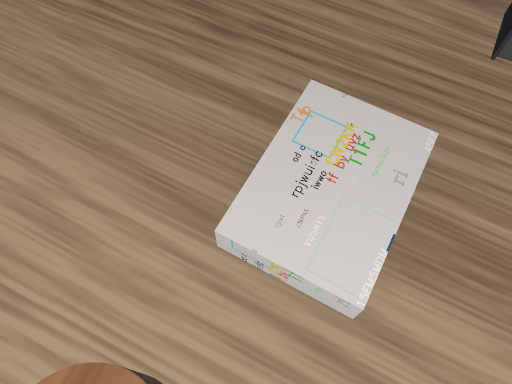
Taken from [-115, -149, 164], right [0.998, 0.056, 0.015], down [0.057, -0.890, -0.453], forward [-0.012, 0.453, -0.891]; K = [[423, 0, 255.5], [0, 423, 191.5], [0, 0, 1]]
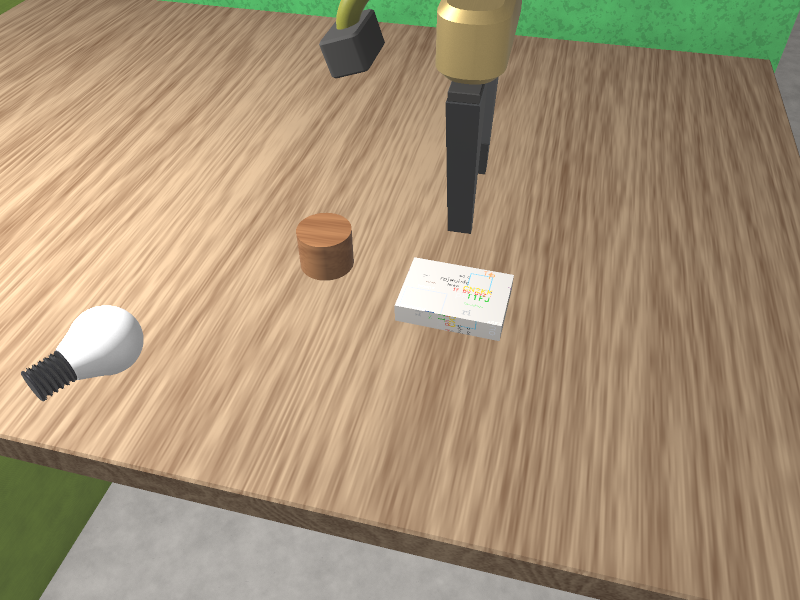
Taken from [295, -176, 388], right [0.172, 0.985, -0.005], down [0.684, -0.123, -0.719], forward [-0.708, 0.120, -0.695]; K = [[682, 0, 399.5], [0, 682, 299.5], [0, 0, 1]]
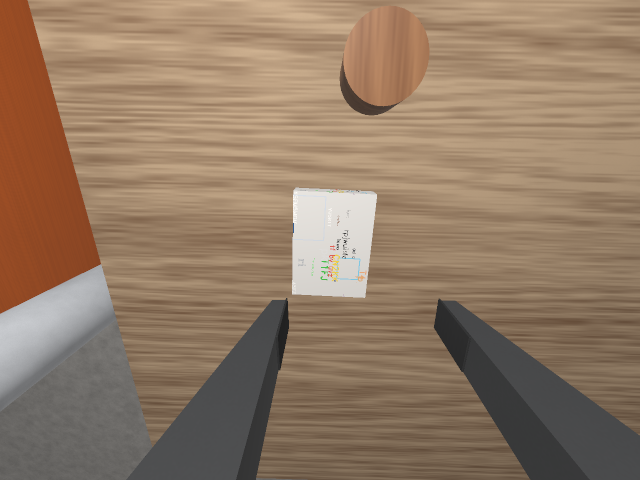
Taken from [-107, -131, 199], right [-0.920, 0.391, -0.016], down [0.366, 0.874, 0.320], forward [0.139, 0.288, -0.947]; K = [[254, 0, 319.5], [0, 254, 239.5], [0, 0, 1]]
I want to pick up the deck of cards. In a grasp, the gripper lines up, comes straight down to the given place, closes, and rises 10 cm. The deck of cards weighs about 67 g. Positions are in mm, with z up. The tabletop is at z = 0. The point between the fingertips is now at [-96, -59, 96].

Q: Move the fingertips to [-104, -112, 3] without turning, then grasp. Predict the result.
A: It slips out as the fingers close.

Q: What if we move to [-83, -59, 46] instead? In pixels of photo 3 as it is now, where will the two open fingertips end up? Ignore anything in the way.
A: [279, 274] and [383, 275]

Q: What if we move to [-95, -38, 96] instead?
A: [302, 346] and [443, 347]

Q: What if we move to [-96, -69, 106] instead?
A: [274, 307] and [439, 307]

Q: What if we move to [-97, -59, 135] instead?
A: [274, 382] and [489, 384]

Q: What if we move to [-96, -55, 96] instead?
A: [291, 318] and [437, 319]

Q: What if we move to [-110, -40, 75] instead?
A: [329, 308] and [452, 308]
